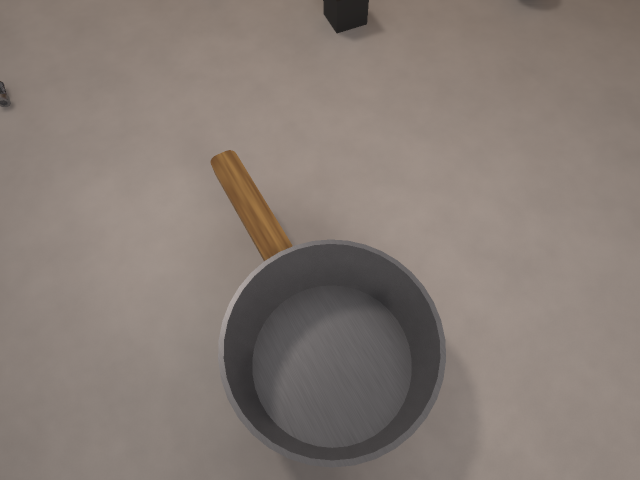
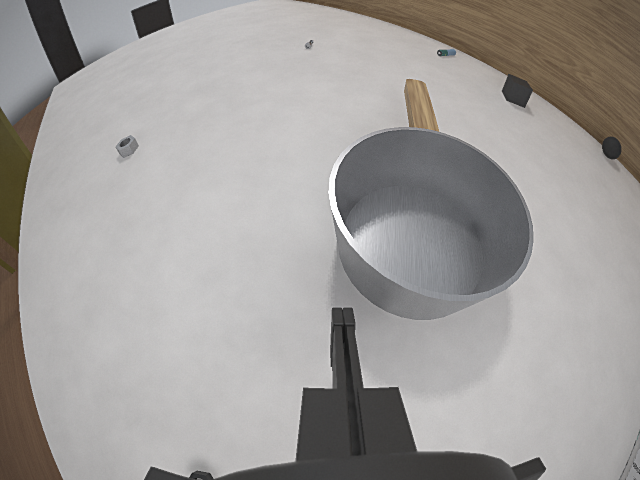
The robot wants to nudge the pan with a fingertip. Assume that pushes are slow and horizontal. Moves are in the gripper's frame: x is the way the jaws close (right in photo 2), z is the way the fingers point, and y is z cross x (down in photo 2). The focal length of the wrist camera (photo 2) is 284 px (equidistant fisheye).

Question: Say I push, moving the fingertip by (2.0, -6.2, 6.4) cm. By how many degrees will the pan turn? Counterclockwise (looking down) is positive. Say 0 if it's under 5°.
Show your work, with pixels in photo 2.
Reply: The push goes from (341, 329) to (368, 199).
In photo 2, it goes mostly up.
The center of mass is at (423, 220). Projected to the push's height, it's at (430, 207).
The push's line passes left of the center of mass.
Pushing up, left of the center of mass, turns it clockwise.
Answer: -31
